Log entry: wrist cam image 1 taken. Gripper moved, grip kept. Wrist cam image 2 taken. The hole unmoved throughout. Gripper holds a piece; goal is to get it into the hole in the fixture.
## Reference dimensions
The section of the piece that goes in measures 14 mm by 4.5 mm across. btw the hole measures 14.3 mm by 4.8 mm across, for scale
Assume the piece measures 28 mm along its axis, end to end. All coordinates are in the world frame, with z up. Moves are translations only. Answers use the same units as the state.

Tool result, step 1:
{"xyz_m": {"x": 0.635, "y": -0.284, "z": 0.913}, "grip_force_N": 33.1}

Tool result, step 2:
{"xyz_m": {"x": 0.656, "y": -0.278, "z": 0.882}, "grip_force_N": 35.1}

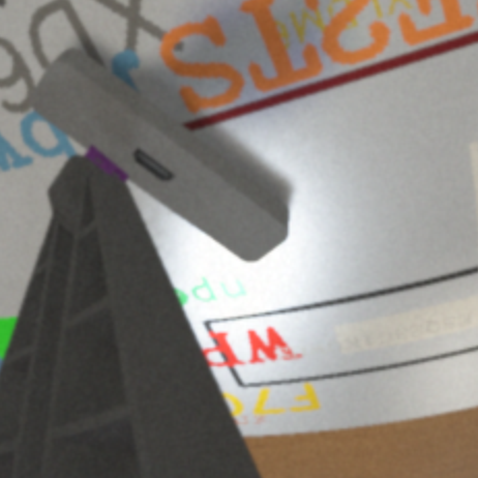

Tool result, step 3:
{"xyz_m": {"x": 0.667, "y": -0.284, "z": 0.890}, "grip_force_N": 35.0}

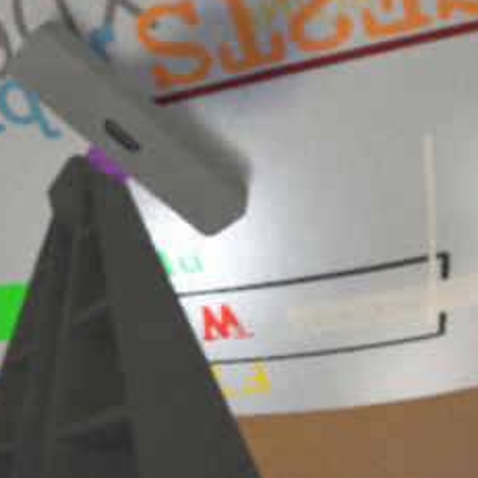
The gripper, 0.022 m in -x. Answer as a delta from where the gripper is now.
{"x": -0.022, "y": 0.000, "z": 0.000}
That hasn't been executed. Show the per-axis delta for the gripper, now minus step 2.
{"x": 0.011, "y": -0.006, "z": 0.008}
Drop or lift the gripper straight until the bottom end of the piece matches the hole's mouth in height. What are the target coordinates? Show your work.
Now at {"x": 0.667, "y": -0.284, "z": 0.890}
Move by {"x": 0.000, "y": 0.000, "z": -0.016}
x: 0.667 + 0.000 = 0.667
y: -0.284 + 0.000 = -0.284
z: 0.890 - 0.016 = 0.874
Answer: {"x": 0.667, "y": -0.284, "z": 0.874}
